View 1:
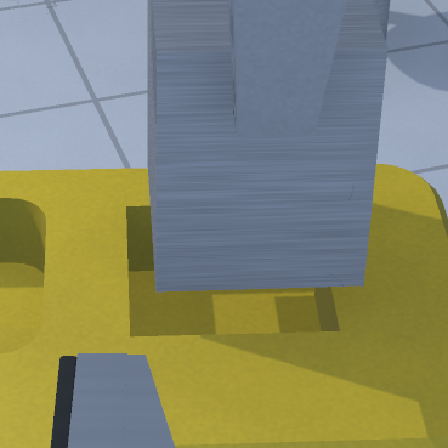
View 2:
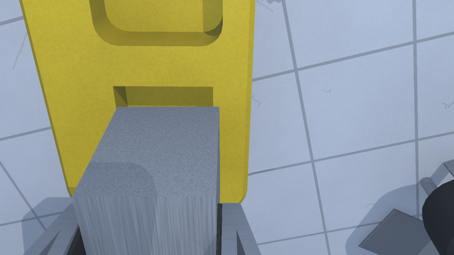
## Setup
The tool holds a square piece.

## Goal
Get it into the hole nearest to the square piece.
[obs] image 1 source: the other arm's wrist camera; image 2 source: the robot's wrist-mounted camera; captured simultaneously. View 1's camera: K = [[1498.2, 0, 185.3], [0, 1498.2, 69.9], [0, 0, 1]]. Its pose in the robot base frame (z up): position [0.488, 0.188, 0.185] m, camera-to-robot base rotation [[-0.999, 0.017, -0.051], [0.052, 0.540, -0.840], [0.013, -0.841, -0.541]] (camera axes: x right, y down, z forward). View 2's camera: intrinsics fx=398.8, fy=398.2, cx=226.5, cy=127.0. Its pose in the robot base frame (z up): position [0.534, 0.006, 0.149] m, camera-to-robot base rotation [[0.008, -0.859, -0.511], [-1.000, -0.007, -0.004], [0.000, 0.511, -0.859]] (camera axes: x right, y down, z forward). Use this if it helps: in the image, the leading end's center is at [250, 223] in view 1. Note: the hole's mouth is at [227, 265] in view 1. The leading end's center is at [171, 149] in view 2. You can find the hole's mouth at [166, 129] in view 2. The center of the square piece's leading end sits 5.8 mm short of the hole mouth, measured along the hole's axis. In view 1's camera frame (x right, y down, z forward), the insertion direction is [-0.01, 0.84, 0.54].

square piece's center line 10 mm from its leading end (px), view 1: [252, 166]
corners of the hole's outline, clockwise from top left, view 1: [126, 206], [314, 202], [340, 331], [130, 336]
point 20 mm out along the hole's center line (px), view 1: [231, 151]
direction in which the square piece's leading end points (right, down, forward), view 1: [-0.01, 0.84, 0.54]
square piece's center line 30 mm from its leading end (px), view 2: [156, 222]
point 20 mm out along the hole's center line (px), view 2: [156, 169]
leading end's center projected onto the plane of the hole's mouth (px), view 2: [174, 138]
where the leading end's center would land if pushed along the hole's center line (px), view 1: [248, 255]

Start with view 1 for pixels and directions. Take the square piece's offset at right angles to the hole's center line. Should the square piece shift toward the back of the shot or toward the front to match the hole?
Toward the front

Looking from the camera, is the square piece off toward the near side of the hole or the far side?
Far side

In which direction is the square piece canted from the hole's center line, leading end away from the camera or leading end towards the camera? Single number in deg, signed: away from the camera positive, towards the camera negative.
0.0

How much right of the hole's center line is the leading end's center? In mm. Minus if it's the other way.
3.0

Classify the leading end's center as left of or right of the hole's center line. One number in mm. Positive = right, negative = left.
3.0

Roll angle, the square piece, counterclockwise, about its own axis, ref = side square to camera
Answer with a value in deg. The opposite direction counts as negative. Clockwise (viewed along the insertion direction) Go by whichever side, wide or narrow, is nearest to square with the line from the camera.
7.1

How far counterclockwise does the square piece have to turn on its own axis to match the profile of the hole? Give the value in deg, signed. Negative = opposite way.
-0.4

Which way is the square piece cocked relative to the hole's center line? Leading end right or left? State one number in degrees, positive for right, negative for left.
0.0
